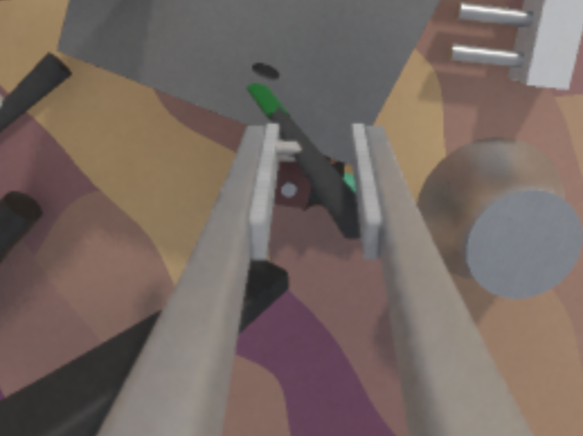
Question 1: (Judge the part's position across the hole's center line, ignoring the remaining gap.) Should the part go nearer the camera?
Yes

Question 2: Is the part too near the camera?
No

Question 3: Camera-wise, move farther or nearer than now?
Nearer

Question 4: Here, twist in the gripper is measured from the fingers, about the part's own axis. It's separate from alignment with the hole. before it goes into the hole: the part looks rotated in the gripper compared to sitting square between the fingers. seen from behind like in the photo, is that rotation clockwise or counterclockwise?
clockwise

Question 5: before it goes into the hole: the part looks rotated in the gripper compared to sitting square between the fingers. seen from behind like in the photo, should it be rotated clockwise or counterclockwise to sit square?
counterclockwise

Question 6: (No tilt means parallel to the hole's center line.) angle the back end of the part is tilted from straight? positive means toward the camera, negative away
-9°

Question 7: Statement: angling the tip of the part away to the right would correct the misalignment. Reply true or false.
true

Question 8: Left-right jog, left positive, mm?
-0.9 mm

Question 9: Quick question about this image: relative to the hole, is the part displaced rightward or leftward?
It's displaced leftward.

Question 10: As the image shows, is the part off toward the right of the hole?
No
